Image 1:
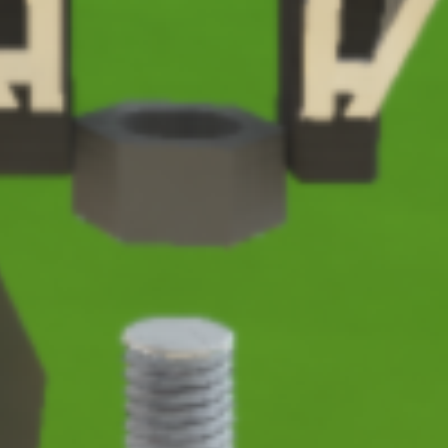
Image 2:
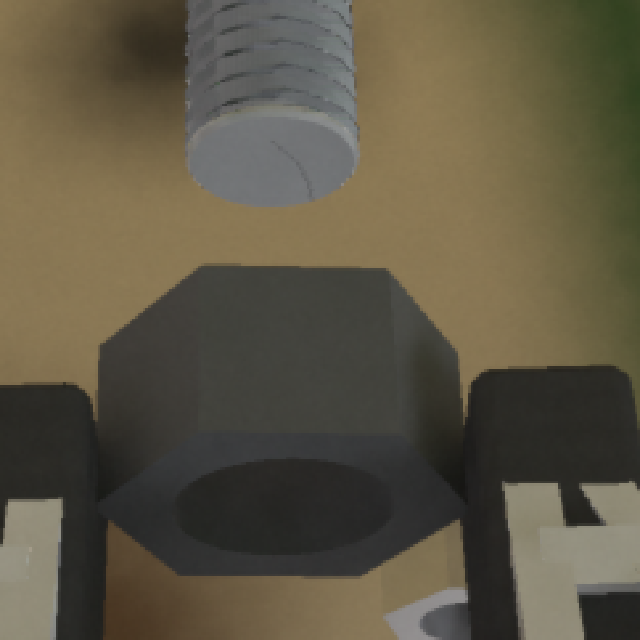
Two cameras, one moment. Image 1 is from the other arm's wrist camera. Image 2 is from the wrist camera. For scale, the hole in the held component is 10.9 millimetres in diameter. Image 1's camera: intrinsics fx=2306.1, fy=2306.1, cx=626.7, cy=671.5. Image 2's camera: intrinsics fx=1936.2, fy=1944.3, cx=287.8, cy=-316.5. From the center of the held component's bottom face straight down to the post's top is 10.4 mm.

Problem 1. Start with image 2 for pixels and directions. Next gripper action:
It's lined up and straight, so push it straight on.

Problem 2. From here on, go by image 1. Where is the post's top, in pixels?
(178, 332)

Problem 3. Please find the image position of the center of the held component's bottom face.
(179, 220)

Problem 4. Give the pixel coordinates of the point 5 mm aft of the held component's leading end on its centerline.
(179, 164)

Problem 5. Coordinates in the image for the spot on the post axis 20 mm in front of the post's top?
(176, 109)

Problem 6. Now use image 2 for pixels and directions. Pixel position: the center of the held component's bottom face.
(279, 343)

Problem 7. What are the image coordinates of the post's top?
(272, 163)

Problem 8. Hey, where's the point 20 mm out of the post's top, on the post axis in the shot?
(279, 529)

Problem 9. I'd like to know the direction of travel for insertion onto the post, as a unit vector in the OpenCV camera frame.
[-0.02, -0.69, 0.72]

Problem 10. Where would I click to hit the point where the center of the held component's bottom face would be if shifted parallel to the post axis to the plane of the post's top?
(276, 167)

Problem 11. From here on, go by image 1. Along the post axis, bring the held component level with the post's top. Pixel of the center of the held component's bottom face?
(180, 334)

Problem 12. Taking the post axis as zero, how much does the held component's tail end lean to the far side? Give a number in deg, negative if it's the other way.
0

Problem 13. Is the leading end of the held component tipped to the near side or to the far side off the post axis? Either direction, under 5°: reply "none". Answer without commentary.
none

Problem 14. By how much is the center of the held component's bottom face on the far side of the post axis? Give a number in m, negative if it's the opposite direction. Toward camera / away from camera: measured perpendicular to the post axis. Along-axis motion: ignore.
-0.0004
